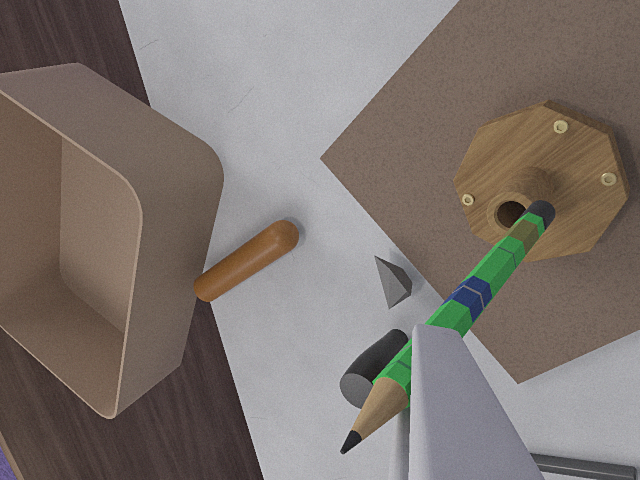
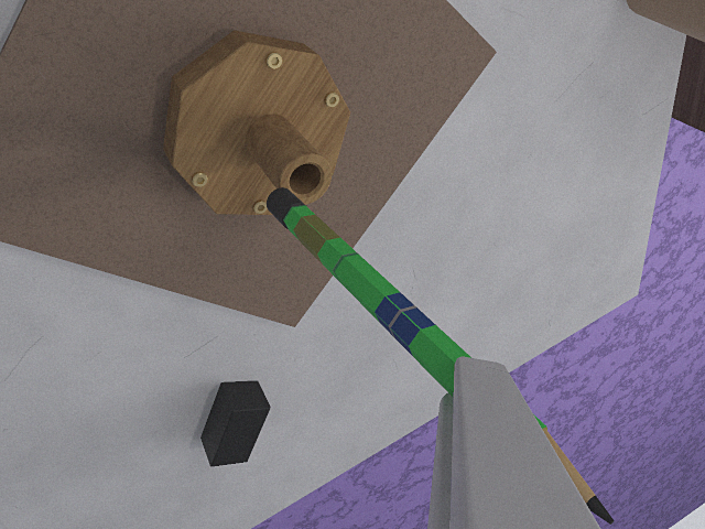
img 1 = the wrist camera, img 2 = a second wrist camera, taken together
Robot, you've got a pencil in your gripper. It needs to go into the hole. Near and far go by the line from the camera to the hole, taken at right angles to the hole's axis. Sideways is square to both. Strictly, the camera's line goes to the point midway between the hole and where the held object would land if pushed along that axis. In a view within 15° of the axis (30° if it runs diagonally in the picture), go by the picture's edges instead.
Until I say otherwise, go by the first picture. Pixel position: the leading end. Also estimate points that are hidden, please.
(542, 211)
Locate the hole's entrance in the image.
(511, 215)
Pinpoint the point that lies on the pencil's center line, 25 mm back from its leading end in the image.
(523, 234)
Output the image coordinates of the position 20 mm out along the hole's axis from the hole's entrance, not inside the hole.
(500, 233)
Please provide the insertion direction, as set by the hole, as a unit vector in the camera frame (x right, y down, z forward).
[0.51, -0.38, 0.77]
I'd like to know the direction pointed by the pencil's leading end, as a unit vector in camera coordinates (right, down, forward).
[0.59, -0.39, 0.71]
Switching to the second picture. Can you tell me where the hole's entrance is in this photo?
(306, 180)
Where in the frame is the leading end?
(278, 199)
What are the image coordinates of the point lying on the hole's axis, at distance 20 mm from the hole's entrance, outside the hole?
(329, 206)
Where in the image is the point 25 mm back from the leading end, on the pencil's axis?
(311, 231)
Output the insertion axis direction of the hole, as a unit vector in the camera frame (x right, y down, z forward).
[-0.45, -0.56, 0.70]
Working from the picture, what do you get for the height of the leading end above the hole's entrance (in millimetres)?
0.6
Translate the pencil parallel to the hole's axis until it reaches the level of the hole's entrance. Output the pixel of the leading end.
(277, 199)
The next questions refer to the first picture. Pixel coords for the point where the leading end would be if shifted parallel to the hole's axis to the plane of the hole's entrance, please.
(542, 211)
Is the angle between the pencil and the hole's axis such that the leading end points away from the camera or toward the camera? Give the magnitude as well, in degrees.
3 deg toward
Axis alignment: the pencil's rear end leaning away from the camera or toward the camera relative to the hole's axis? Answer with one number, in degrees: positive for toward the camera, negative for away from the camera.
-3
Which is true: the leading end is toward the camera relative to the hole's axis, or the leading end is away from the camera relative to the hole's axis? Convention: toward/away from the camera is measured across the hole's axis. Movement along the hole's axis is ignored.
toward
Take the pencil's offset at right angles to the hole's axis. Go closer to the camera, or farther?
Farther.
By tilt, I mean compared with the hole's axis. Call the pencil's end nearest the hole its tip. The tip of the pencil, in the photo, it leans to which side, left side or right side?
right
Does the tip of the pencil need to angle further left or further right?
Further left
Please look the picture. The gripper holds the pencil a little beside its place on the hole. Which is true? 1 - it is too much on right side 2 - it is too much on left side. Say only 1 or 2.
1
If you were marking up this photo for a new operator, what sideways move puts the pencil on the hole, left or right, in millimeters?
Left, 9.7 mm
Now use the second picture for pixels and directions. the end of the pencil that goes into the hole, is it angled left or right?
left
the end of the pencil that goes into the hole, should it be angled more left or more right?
right
